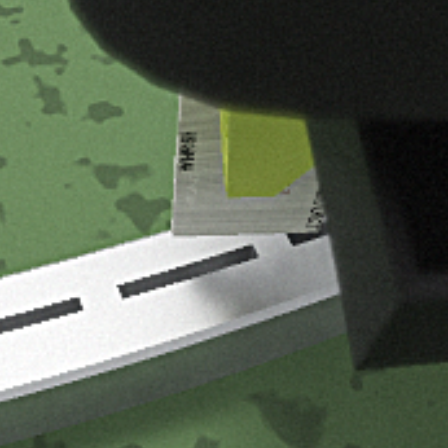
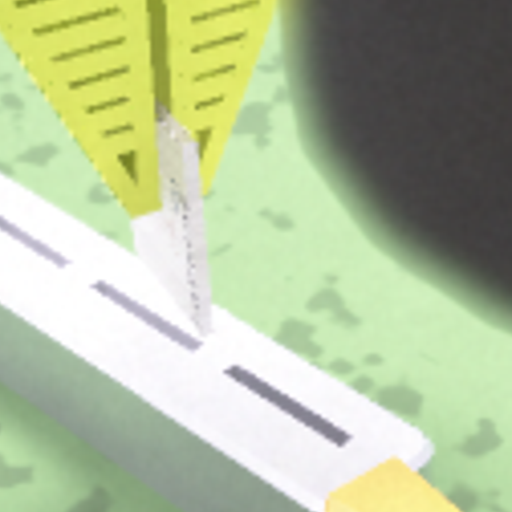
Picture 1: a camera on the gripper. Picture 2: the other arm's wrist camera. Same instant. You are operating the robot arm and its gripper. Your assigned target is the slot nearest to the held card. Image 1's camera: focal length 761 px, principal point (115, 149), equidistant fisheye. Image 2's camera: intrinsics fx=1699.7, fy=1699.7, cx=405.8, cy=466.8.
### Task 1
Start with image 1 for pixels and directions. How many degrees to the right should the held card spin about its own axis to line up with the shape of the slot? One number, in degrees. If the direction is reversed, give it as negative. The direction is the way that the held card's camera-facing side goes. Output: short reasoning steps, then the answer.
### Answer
Across its leading end, its midline runs from (171, 232) to (317, 227)
Matched to the slot, that would run from (176, 251) to (310, 209)
So it's rolled about 18° to the left
=> 18

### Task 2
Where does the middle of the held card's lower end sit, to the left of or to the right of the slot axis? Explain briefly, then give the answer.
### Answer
Leading end at (245, 230), slot at (189, 271)
Gap along the axis ≈ 8.9 mm
Pushed straight in, it lands at (239, 260)
Its miss has a component of 47.7 px to the right
Scale that way ≈ 5.89 px/mm
Offset = 47.7 / 5.89 = 8.1 mm
=> right

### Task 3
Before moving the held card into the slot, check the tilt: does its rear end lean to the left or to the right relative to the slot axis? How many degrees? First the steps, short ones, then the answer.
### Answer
Leading end at (245, 230)
10 mm back along its center line: (253, 191)
If it were straight, that would be at (253, 191)
The difference has a component of 0.0 px to the left
At about 6.59 px/mm, that's 0.0 / 6.59 = 0.0 mm
Its rear end leans asin(0.0 / 10) = 0° that way
=> 0 degrees

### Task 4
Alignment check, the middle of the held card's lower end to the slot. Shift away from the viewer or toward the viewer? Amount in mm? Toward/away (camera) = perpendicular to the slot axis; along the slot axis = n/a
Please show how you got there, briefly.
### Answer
Image 1: leading end at (245, 230), slot at (189, 271)
Image 2: leading end at (174, 293), slot at (145, 314)
Let g be the gap along the axis, d the offset away from image 1's camera, and s the offset to the right in image 1
s ≈ 8.1 mm
In image 1 it looks 7.6 mm out along the axis: 0.53 g + 0.85 d - 0.05 s = 7.6
In image 2 it looks 2.6 mm out along the axis: 0.8 g + 0.06 d - 0.59 s = 2.6
Solving: g = 8.9 mm, d = 3.8 mm
=> 3.8 mm toward
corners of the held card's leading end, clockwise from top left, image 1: (171, 226), (316, 222), (318, 232), (171, 237)
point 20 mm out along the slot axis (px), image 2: (131, 205)
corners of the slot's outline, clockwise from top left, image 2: (86, 286), (101, 278), (206, 344), (191, 353)
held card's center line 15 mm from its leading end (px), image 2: (164, 208)
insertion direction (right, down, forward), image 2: [0.00, 0.74, 0.67]
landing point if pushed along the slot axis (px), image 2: (179, 341)
